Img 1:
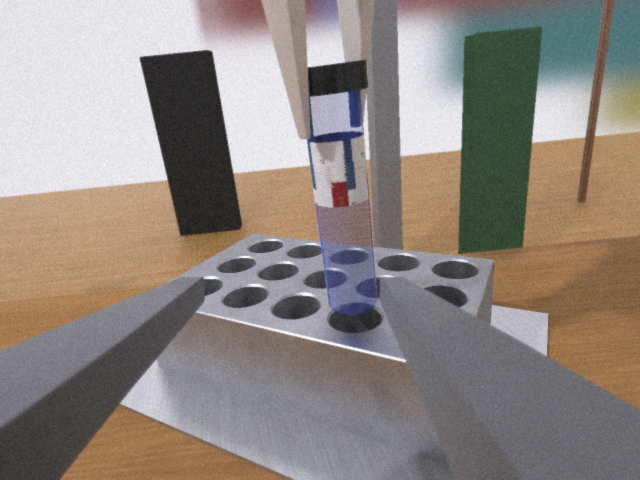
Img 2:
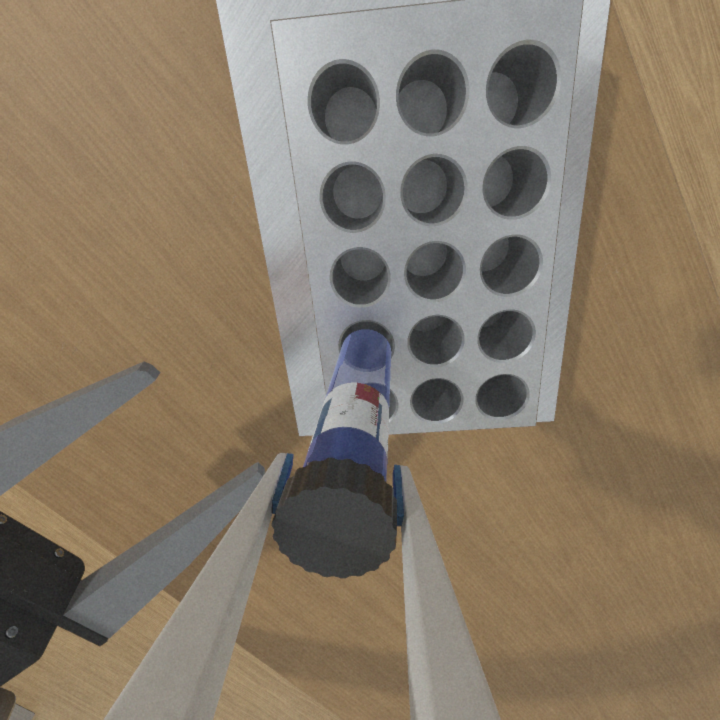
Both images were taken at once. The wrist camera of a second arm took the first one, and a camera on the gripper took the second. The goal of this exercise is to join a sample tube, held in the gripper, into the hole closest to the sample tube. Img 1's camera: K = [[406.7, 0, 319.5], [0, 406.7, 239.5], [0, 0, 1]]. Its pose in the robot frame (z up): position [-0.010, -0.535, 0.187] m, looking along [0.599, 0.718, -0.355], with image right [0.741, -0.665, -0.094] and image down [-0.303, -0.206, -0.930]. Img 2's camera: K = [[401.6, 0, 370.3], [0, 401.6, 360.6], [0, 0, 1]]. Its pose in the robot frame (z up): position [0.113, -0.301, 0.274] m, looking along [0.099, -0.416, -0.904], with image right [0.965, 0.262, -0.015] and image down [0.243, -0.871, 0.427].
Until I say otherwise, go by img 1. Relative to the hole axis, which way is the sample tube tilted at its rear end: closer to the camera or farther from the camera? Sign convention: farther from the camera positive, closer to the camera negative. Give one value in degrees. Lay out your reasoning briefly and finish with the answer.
If it were straight, the sample tube would be seen about 60° from end-on
It's seen about 58° from end-on
Its rear end leans 60 - 58 = 2° closer to the camera, so its tip points farther from the camera
Answer: -2

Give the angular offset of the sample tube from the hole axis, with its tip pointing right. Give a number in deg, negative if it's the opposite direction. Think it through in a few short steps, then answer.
Tip at (353, 302)
50 mm back along its center line: (344, 219)
If it were straight, that would be at (346, 218)
The difference has a component of 2.7 px left
At about 1.92 px/mm, that's 2.7 / 1.92 = 1.4 mm
Its rear end leans asin(1.4 / 50) = 2° that way, so its tip points right
Answer: 2
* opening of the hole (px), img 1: (355, 316)
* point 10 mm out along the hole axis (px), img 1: (354, 301)
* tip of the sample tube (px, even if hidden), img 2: (366, 352)
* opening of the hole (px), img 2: (366, 346)
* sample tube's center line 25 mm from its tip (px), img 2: (362, 372)
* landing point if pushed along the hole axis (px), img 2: (366, 345)
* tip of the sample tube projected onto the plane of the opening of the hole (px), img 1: (354, 316)
